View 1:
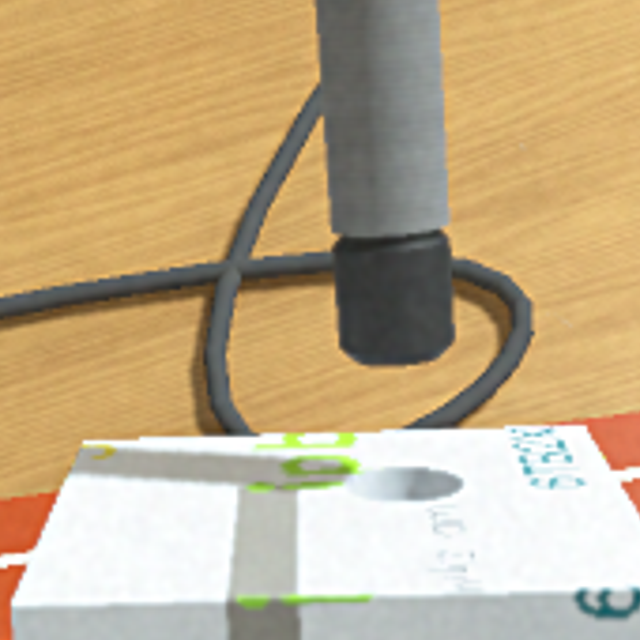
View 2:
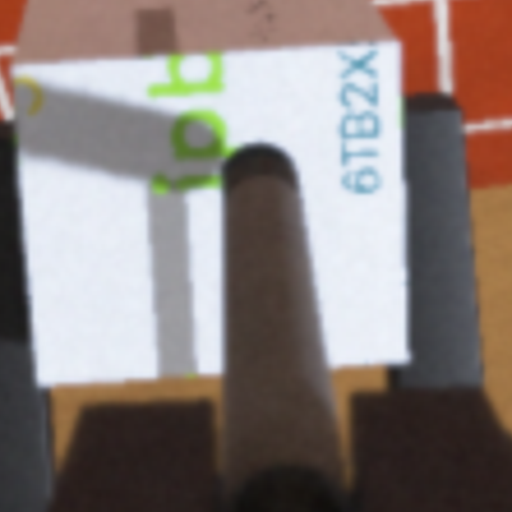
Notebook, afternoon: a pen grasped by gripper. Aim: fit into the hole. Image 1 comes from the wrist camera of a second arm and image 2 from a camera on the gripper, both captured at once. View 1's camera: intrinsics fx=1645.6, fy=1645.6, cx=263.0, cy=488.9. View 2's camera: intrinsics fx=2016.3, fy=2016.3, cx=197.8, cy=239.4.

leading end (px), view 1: (397, 357)
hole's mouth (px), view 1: (404, 484)
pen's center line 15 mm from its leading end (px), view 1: (384, 133)
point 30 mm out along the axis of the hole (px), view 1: (399, 34)
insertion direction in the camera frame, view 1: [0.04, 0.95, 0.31]
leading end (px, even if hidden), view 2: (261, 192)
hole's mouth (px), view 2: (259, 181)
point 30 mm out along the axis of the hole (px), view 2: (281, 273)
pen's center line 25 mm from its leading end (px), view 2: (267, 267)
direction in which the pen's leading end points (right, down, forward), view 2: [0.01, -0.28, 0.96]
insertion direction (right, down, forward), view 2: [-0.04, -0.29, 0.96]
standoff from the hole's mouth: 8.7 mm
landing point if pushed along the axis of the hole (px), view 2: (255, 169)
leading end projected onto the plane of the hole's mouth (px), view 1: (399, 478)
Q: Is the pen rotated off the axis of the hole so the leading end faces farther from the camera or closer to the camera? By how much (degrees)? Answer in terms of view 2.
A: 2° farther
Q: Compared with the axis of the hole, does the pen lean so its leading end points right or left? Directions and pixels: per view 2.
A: right
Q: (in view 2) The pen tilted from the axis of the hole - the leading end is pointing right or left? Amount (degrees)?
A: 2° right
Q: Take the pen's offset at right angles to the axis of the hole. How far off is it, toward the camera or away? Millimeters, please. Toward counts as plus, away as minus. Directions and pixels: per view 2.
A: +1.3 mm
